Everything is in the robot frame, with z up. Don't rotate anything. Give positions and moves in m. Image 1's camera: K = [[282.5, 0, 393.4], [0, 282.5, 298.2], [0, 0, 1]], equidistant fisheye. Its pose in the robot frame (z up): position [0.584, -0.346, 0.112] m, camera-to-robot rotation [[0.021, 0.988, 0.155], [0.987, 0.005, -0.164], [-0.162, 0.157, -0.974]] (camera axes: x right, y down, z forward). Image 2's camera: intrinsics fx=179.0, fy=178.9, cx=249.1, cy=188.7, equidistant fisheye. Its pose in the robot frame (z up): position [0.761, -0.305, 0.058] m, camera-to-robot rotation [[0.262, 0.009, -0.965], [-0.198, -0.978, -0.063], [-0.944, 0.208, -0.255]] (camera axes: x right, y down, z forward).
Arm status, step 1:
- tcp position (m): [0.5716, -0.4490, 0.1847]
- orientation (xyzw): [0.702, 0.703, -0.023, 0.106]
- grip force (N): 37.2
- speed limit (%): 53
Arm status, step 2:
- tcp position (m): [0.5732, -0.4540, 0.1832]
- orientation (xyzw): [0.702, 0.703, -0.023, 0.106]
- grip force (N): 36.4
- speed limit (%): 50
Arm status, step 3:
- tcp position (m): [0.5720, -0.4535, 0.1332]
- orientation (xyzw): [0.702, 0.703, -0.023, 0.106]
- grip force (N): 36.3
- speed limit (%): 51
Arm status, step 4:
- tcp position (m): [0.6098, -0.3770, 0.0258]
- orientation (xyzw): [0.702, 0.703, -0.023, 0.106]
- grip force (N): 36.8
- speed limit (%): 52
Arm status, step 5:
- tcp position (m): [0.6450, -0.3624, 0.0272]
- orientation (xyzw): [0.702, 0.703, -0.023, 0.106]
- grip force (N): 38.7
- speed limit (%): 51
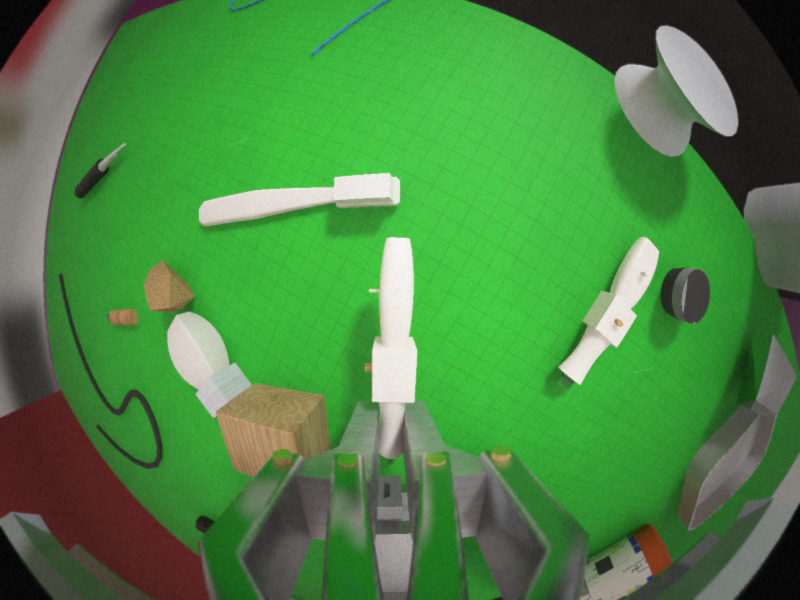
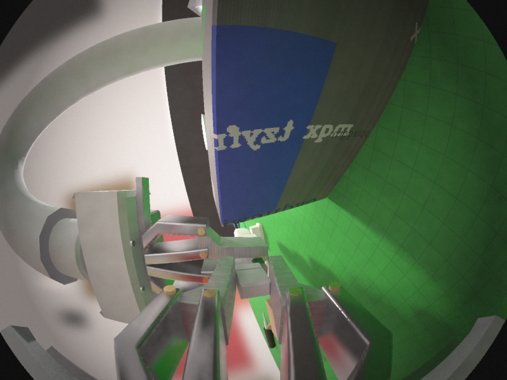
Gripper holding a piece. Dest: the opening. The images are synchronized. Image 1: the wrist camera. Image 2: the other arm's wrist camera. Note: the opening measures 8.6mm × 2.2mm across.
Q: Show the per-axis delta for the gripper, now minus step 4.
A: [0.0352, 0.0146, 0.0014]
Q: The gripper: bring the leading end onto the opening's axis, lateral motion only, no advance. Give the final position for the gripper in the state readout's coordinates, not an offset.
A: [0.6445, -0.3620, 0.0373]
